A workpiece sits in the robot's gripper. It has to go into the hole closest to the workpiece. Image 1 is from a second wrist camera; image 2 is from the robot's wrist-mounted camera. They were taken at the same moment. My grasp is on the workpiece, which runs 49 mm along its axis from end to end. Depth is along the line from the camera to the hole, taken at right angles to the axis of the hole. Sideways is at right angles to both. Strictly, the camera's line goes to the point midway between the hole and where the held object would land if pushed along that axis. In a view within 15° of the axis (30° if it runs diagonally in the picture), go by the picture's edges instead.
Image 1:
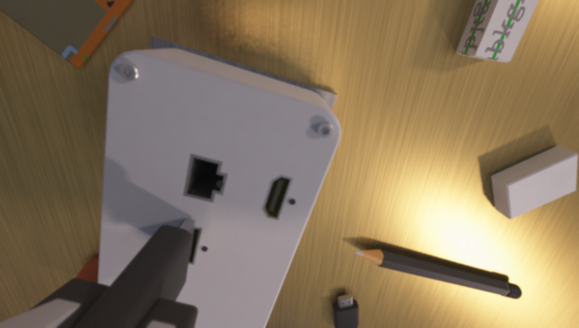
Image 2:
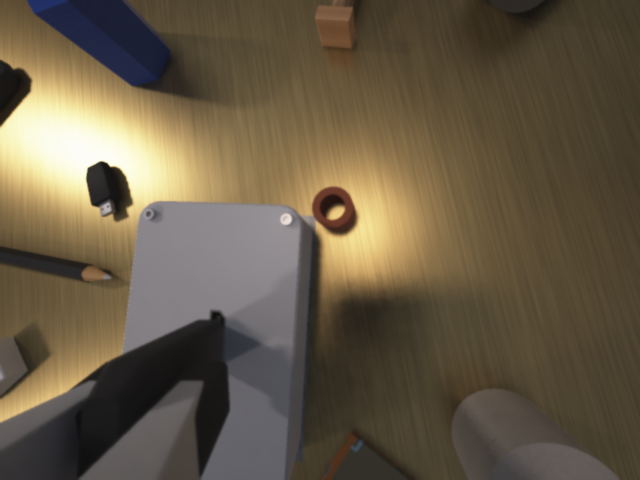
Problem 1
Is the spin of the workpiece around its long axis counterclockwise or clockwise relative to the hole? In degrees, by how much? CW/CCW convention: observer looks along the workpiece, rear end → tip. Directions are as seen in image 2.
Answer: Counterclockwise, 3°
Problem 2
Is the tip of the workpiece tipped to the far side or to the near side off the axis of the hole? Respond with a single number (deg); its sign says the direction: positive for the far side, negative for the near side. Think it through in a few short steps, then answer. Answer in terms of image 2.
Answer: If it were straight, the workpiece would be seen about 30° from end-on
It's seen about 25° from end-on
Its rear end leans 30 - 25 = 5° to the near side, so its tip points to the far side
Answer: 5
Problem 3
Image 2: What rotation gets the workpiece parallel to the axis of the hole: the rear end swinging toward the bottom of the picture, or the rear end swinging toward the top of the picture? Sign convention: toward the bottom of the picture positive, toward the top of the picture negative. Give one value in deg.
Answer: -3
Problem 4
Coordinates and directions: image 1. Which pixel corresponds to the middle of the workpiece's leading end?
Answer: (186, 236)
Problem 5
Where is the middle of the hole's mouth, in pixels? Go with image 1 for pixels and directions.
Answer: (188, 245)
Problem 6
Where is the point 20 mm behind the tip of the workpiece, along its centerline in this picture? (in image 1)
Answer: (153, 285)
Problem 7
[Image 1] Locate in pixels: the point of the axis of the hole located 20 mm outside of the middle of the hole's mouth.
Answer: (165, 297)
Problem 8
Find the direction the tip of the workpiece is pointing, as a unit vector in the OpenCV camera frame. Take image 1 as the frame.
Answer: [0.06, -0.37, 0.93]
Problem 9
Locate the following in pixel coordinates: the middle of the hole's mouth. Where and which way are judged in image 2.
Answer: (216, 333)
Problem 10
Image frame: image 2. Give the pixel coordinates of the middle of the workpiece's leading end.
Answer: (218, 345)
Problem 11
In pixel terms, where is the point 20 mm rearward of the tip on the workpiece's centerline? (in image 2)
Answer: (189, 368)
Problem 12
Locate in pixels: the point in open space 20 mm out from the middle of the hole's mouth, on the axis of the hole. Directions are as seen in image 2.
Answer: (179, 351)
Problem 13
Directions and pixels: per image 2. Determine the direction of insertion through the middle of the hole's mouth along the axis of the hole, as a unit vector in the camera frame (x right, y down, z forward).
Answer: [0.10, 0.10, 0.99]
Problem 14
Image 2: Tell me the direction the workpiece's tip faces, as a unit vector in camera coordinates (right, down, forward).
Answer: [0.00, 0.09, 1.00]
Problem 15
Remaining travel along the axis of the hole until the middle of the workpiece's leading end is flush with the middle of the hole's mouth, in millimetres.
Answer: 0.4 mm
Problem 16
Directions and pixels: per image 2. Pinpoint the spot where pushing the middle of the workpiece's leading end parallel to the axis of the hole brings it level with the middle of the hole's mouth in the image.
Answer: (218, 344)
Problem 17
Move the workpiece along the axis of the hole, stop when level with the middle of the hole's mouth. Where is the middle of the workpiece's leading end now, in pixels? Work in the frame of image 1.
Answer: (186, 235)
